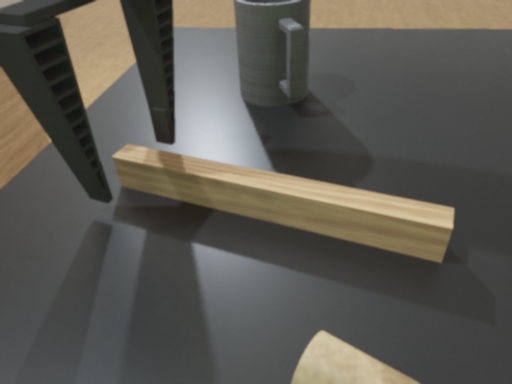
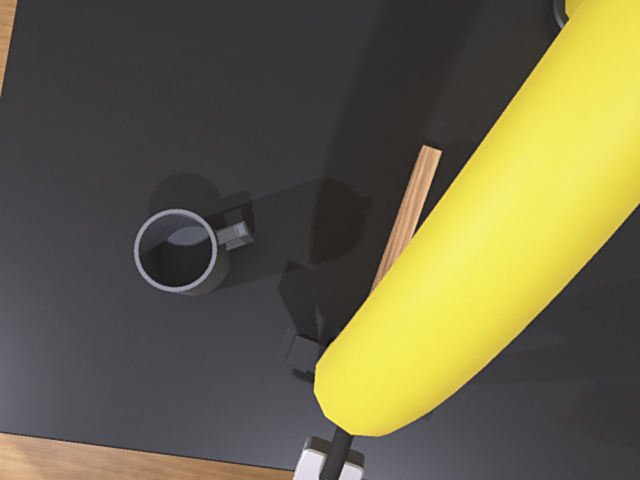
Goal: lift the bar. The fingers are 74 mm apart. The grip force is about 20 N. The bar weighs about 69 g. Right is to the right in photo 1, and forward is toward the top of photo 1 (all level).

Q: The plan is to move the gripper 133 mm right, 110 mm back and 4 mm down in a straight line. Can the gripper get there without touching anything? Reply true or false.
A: false
